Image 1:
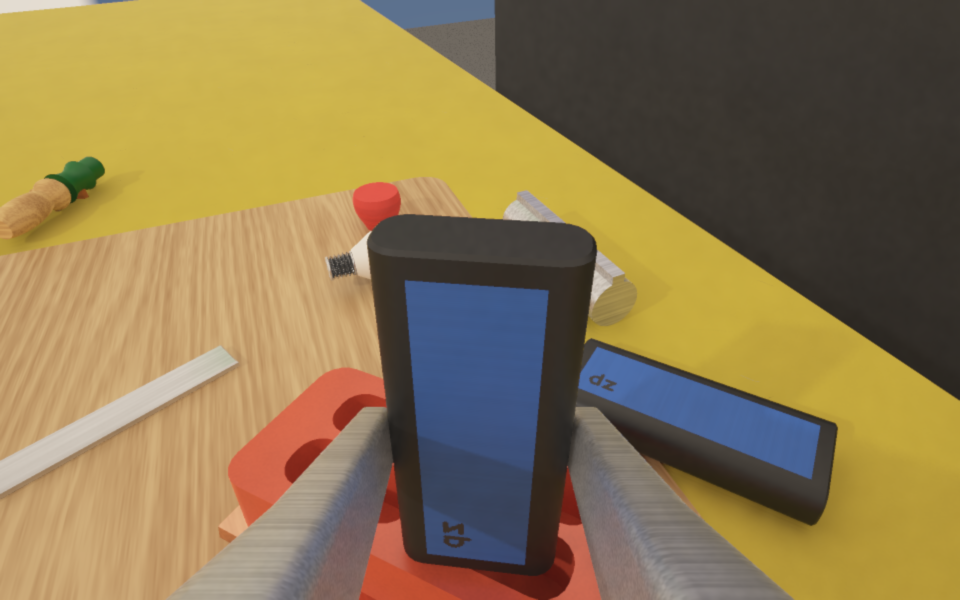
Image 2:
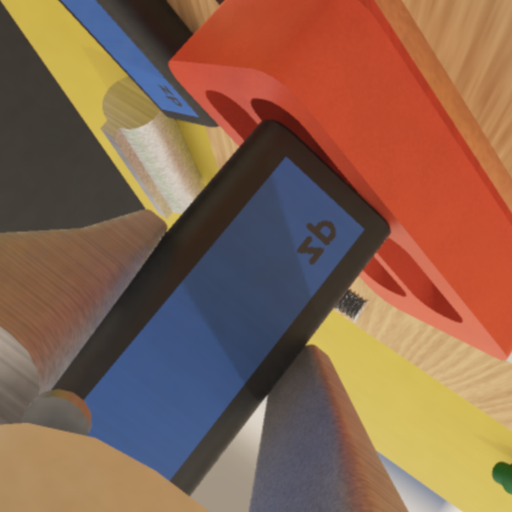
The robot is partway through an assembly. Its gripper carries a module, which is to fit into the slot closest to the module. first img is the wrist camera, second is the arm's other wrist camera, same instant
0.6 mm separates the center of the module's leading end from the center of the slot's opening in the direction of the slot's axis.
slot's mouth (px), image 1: [494, 542]
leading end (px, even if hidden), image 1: [479, 543]
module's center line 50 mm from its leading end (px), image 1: [480, 392]
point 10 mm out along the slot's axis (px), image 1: [494, 517]
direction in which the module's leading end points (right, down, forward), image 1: [0.00, 0.83, 0.56]
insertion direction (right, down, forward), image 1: [0.00, 0.83, 0.56]
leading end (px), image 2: [327, 176]
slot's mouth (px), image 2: [315, 163]
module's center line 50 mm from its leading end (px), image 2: [175, 364]
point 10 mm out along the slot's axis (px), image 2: [287, 198]
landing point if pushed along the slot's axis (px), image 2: [329, 174]
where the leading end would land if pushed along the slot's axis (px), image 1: [479, 544]
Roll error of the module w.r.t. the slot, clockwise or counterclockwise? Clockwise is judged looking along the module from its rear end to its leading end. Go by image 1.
counterclockwise
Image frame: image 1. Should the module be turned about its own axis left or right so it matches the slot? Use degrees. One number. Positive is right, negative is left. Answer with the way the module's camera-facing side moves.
-19.4
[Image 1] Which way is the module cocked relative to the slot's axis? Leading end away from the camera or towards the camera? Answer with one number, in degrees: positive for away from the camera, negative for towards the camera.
-0.2
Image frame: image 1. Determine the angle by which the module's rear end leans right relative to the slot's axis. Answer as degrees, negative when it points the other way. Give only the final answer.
0.2
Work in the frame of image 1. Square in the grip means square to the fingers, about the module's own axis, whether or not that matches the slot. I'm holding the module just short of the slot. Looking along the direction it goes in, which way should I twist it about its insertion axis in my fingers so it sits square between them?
Counterclockwise
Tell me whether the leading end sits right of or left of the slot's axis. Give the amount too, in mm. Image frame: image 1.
left, 3.7 mm
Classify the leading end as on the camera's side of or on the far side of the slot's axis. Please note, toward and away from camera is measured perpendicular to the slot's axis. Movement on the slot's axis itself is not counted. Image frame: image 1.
camera's side
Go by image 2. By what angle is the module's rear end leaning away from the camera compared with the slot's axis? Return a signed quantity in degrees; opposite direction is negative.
0.2
